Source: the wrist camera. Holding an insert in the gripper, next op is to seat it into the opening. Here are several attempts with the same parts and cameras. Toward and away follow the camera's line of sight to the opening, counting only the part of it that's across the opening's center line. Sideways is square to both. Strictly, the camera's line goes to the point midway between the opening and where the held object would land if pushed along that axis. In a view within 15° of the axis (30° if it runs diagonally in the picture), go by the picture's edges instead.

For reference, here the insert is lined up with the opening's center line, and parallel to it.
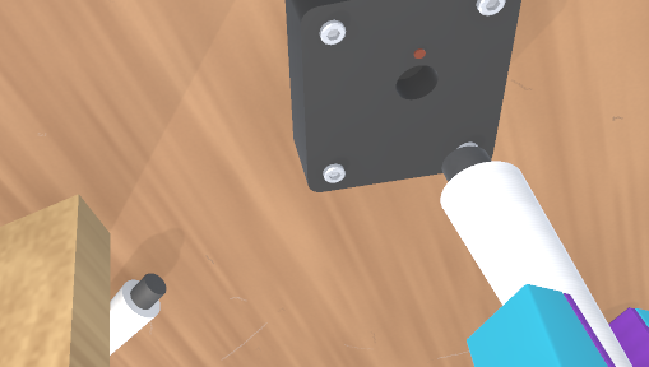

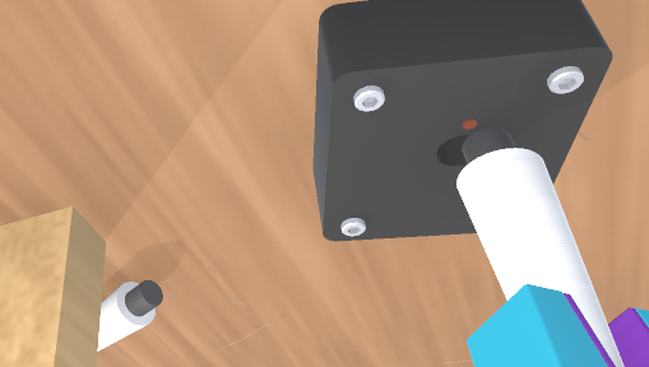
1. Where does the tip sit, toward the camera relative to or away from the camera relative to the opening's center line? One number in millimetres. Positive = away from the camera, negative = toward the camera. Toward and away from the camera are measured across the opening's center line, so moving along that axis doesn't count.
-0.7

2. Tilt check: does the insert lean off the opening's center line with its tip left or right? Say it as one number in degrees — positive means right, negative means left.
-2

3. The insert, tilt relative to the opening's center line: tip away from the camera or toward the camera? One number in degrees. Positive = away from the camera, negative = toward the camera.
2

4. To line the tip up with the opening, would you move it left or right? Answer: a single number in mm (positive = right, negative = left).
-3.8

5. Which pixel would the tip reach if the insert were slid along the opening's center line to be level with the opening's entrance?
x=485, y=141

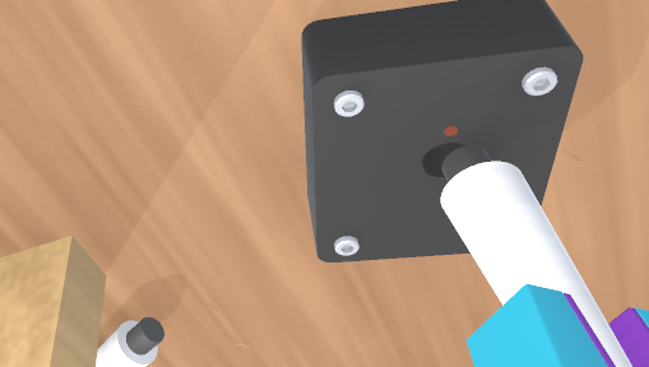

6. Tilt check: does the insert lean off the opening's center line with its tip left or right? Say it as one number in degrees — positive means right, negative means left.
-6

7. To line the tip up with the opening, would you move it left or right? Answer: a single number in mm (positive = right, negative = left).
-2.4

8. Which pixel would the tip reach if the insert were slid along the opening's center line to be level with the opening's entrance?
x=463, y=160

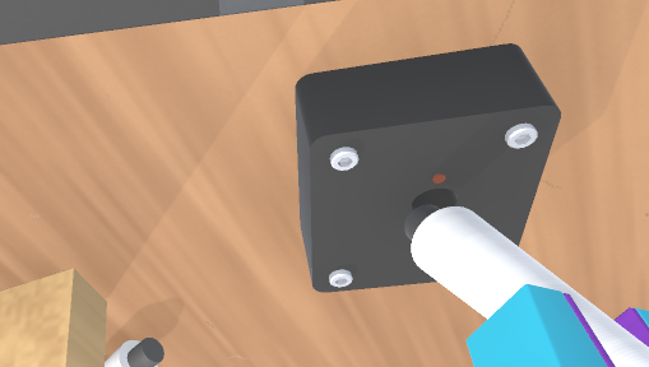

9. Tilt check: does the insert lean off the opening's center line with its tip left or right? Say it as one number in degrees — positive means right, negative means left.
-20

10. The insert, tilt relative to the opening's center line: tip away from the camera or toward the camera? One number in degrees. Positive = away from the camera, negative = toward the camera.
19

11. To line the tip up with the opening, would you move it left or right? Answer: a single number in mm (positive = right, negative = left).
2.8

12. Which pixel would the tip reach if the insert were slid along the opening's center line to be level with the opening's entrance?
x=417, y=206

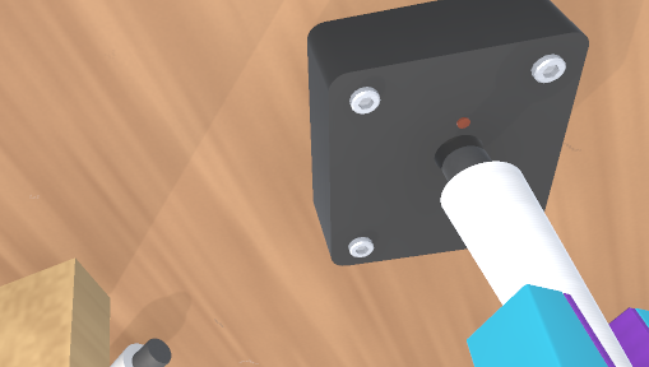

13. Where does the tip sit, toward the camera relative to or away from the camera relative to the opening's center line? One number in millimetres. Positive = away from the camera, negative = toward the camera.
0.0

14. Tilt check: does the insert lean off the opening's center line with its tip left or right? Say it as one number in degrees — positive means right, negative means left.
0

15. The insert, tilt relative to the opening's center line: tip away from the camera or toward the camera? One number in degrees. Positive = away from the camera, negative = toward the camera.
0

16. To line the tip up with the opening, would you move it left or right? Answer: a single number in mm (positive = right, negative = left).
0.0

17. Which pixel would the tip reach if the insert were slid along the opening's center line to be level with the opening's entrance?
x=458, y=153

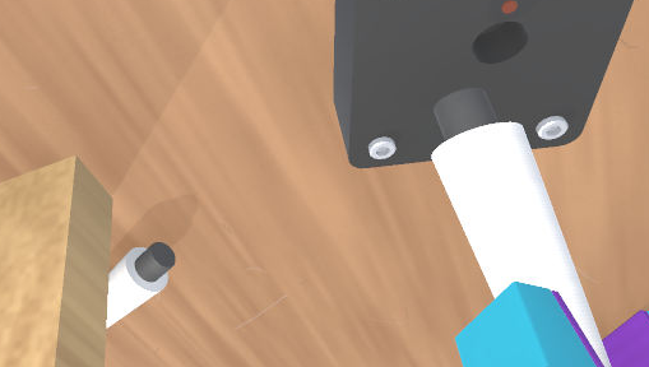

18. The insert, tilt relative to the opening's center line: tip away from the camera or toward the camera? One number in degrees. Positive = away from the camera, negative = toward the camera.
-21

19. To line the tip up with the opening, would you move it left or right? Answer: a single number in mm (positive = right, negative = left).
8.2

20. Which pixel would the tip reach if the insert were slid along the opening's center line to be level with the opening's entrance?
x=443, y=66

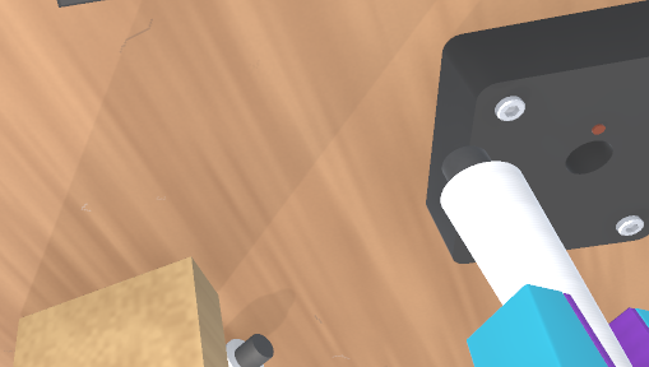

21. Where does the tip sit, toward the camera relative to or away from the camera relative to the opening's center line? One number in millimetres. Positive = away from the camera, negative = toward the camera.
-22.7

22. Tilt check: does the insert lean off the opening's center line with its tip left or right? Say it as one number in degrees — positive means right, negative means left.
0

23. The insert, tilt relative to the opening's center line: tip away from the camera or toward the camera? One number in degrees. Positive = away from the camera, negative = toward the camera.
0

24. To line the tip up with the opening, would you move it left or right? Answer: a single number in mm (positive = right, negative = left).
16.2

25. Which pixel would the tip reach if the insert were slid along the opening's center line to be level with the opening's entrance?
x=447, y=134
